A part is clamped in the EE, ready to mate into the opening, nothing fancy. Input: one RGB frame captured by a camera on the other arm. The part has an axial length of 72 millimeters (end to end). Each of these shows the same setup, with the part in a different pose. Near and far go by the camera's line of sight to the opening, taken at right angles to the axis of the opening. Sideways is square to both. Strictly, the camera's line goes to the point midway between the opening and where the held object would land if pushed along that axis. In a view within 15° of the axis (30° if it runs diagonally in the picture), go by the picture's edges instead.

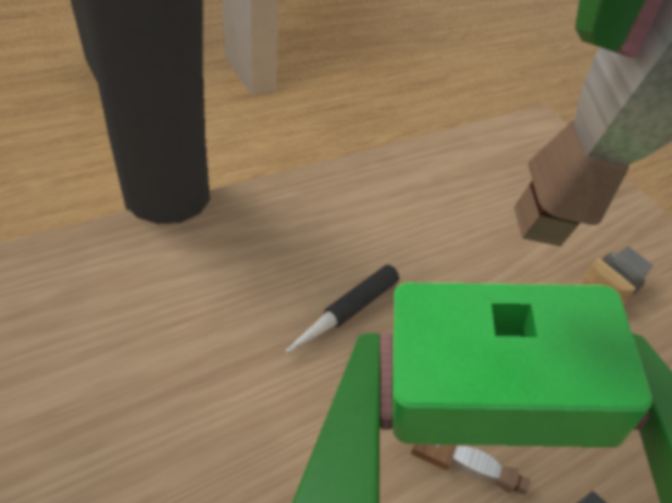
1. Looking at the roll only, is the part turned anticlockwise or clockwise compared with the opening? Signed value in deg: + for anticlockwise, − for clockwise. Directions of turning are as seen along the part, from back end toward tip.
4
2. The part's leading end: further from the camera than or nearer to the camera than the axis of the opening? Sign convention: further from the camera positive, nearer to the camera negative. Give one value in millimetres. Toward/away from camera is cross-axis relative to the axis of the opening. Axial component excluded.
5.1
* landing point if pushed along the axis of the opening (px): x=515, y=299
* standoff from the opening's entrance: 20.7 mm

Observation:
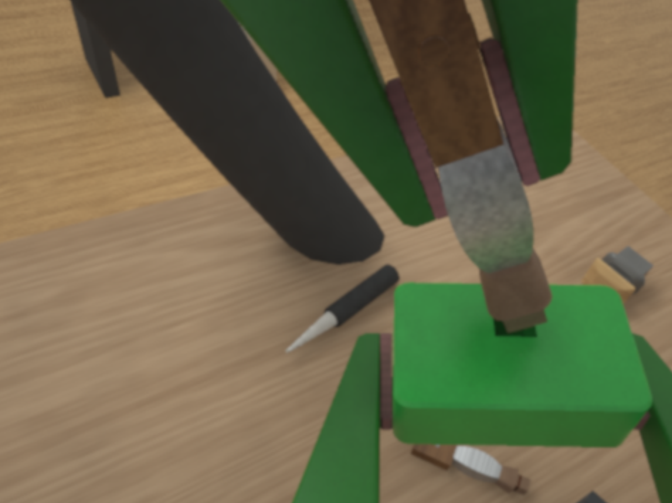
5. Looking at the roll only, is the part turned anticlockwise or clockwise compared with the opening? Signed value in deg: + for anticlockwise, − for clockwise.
5
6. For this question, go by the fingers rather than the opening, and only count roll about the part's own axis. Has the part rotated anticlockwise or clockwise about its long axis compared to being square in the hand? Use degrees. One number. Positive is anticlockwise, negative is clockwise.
-4
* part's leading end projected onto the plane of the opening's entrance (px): x=521, y=319
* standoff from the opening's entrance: 2.5 mm
